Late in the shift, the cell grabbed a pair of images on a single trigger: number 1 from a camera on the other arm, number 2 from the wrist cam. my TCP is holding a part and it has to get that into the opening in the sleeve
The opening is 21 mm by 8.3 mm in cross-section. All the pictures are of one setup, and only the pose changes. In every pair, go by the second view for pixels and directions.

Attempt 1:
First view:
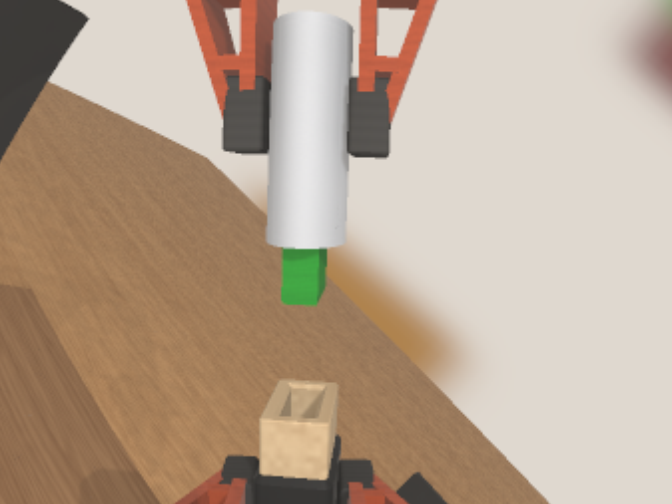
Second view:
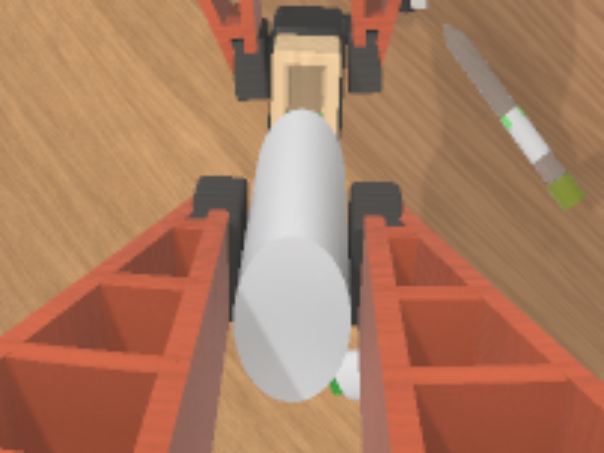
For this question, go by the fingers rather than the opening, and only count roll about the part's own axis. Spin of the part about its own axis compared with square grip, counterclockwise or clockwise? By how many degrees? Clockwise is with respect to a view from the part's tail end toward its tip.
0°
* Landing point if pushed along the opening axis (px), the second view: [304, 109]
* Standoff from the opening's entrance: 26 mm

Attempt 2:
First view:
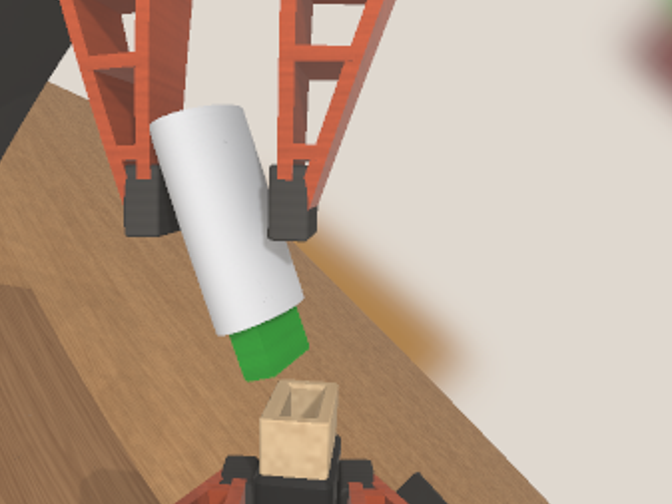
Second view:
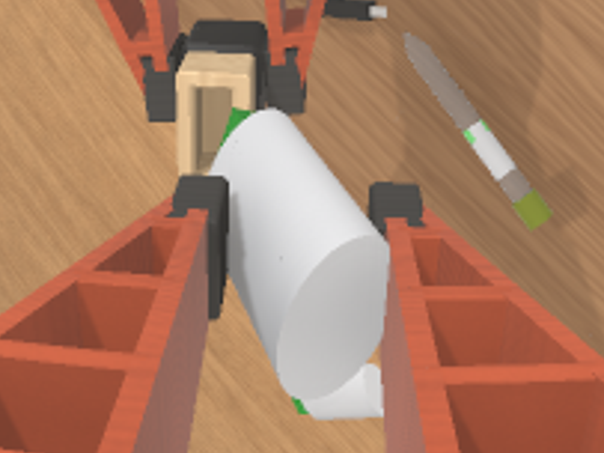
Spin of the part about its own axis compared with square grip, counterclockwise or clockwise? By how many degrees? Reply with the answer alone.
Clockwise, 18°
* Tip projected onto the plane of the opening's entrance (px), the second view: [238, 136]
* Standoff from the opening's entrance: 9 mm

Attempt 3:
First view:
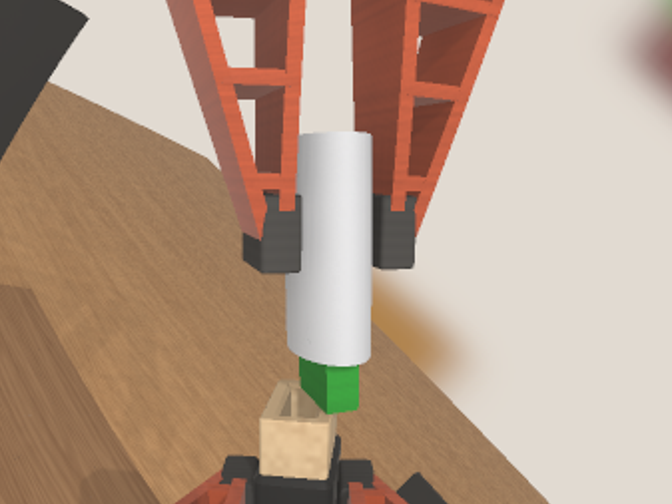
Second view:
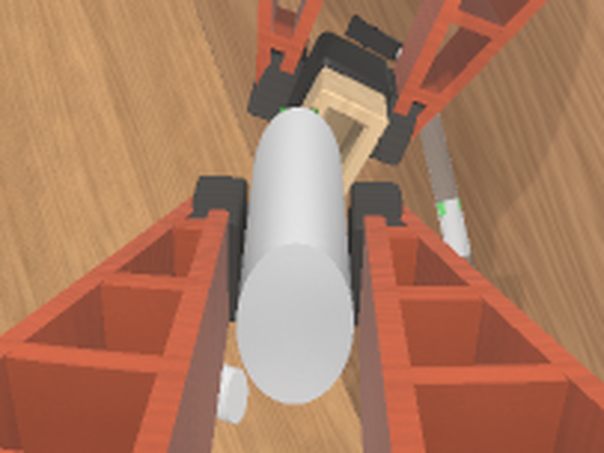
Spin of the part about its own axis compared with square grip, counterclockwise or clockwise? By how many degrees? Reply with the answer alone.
0°
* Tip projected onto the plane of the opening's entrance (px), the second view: [297, 149]
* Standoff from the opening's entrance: 1 mm

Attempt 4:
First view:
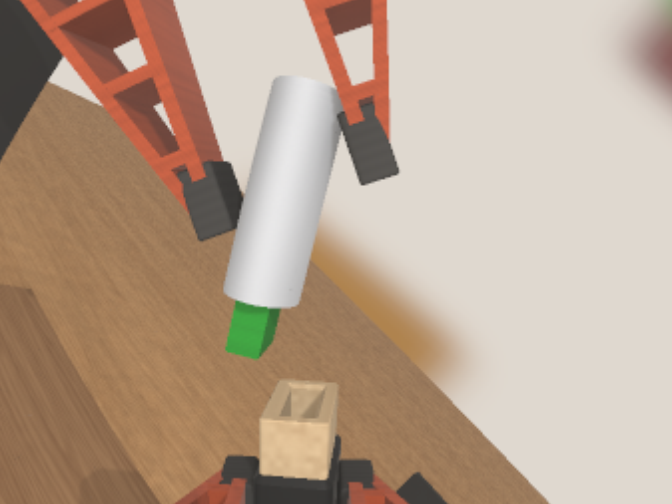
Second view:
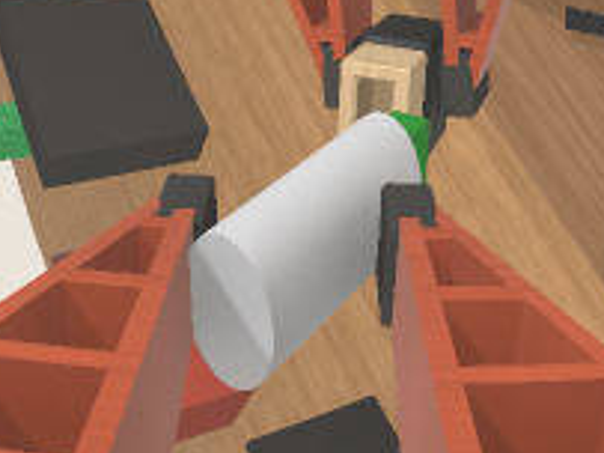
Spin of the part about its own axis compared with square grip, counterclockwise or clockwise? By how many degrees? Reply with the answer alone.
Counterclockwise, 2°
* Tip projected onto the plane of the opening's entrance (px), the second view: [427, 134]
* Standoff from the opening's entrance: 13 mm

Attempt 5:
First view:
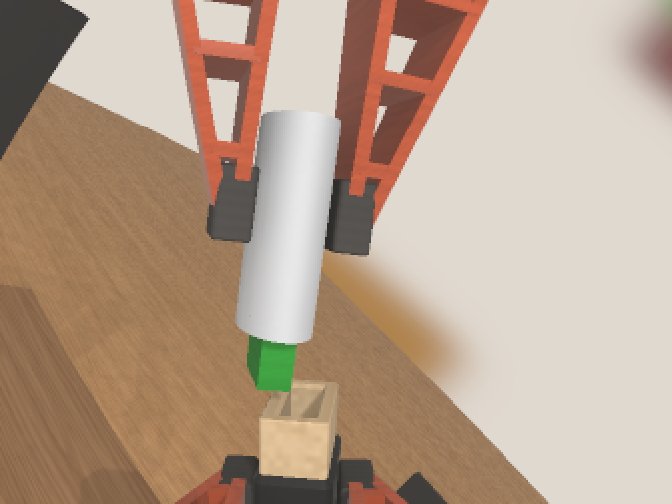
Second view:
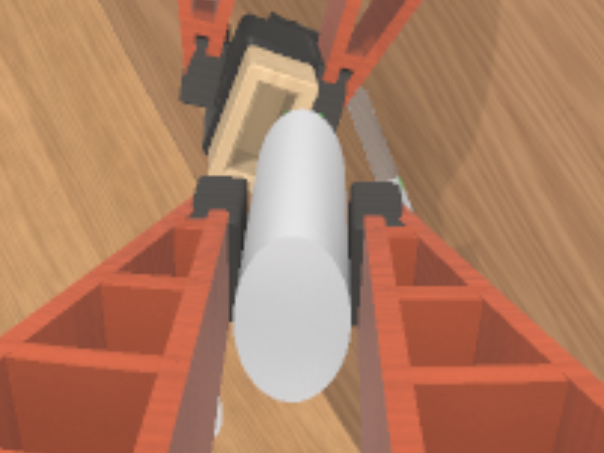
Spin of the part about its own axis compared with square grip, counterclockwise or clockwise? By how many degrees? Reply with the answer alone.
0°
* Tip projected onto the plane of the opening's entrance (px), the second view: [300, 145]
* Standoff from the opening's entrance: 5 mm
